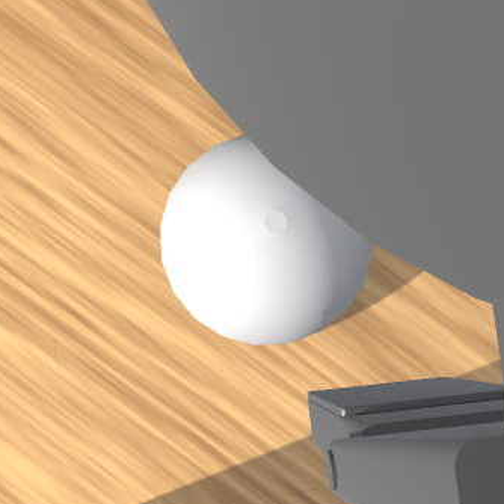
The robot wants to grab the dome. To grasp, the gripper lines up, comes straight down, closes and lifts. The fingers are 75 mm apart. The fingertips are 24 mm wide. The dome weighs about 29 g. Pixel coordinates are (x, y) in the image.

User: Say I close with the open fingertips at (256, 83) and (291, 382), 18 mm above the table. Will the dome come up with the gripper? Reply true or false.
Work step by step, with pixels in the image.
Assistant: Way in: clear.
The fingers overlap it by 11 mm from their tips.
They meet a corner or a slope.
That's too steep for friction to hold.
Answer: false
